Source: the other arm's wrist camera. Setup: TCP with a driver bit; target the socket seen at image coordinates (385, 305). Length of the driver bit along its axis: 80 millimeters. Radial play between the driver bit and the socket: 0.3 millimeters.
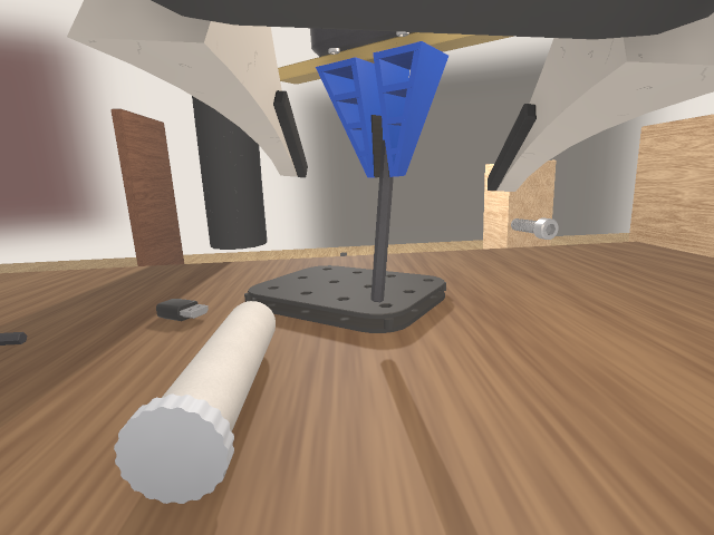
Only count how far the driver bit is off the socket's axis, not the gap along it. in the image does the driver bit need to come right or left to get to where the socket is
right
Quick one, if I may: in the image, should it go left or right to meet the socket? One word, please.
right
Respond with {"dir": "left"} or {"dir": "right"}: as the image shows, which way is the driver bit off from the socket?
{"dir": "left"}
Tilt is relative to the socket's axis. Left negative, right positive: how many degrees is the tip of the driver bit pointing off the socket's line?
-5.9°
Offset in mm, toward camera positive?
12.9 mm
